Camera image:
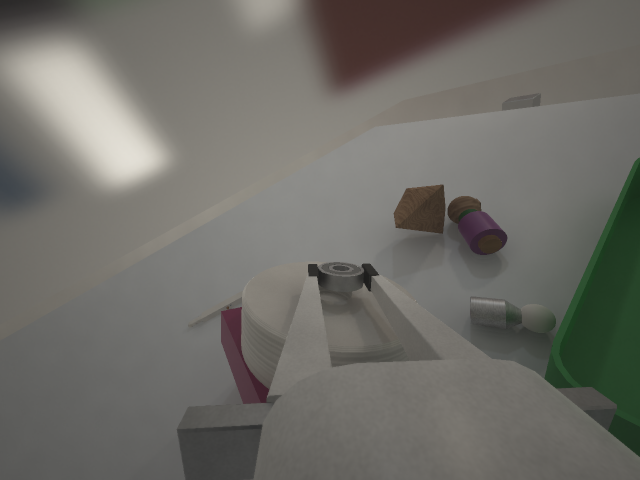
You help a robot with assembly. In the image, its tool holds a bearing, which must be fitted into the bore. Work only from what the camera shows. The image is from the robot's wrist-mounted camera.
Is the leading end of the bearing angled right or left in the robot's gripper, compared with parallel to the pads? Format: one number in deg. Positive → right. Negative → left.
-2
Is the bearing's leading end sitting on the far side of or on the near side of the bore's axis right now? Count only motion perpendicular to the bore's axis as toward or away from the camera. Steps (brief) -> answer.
Leading end at (340, 282), bore at (330, 290)
Gap along the axis ≈ 10.6 mm
Pushed straight in, it lands at (338, 297)
Its miss has a component of 5.5 px to the near side
Scale that way ≈ 0.66 px/mm
Offset = 5.5 / 0.66 = 8.3 mm
=> Near side
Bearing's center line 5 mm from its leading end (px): (340, 275)
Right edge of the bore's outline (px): (352, 293)
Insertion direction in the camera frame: [-0.10, 0.97, 0.24]
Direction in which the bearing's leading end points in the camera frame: [-0.04, 0.98, 0.18]
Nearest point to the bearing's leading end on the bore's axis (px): (332, 276)
